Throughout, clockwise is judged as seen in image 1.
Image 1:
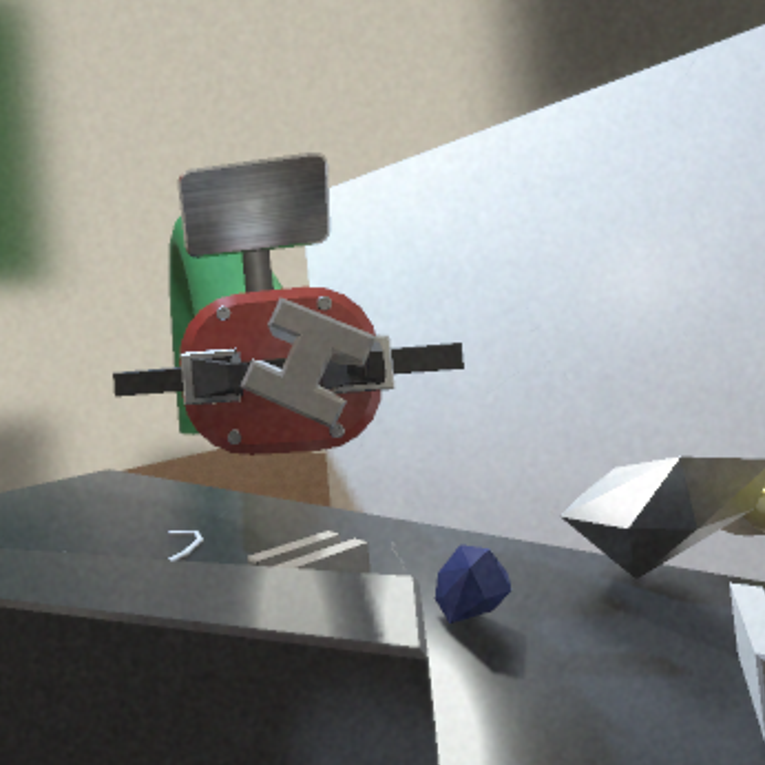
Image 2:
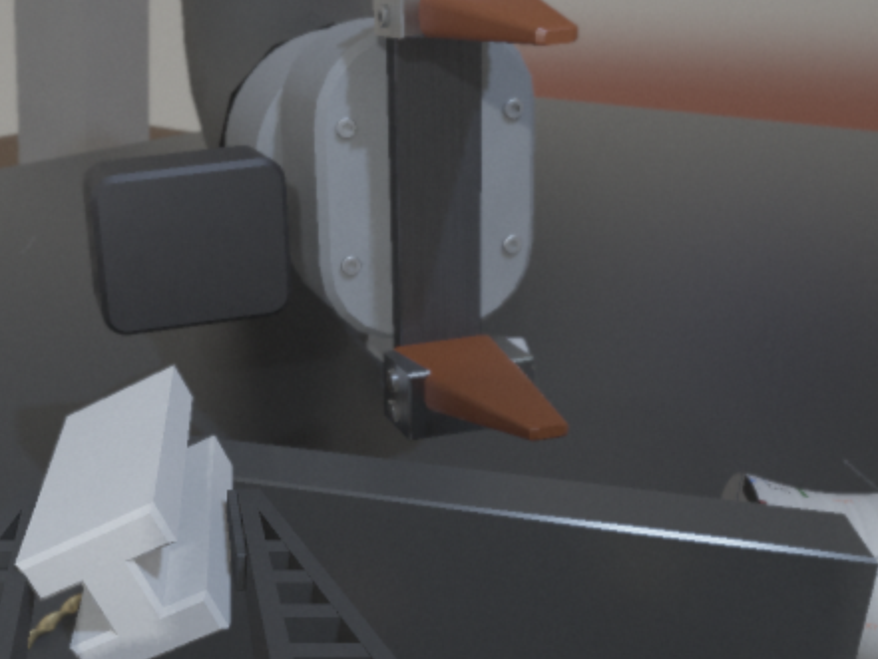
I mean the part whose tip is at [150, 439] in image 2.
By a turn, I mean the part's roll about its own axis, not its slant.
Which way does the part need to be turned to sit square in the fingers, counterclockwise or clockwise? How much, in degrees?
counterclockwise, 29 degrees
